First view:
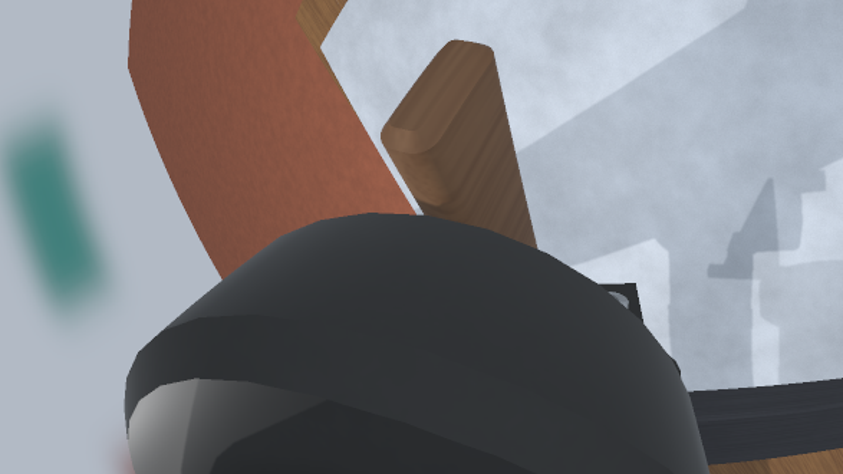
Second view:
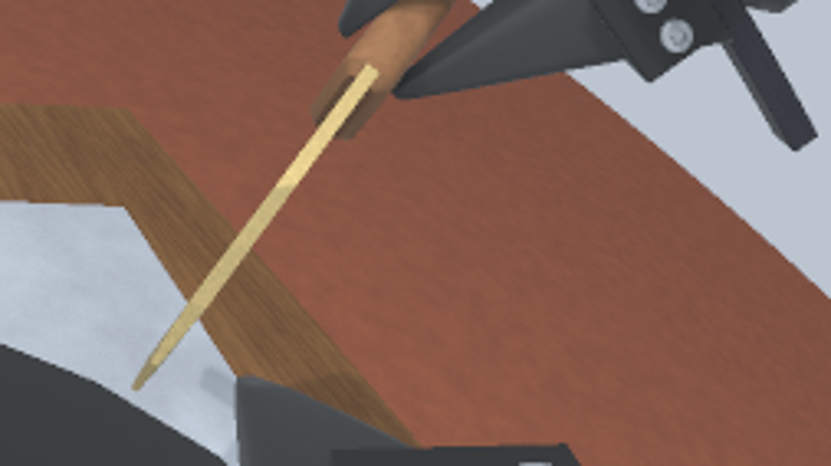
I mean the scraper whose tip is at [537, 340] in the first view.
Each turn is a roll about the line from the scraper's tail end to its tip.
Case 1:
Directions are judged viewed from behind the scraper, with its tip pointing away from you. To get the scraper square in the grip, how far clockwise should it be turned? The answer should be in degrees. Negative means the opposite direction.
-20
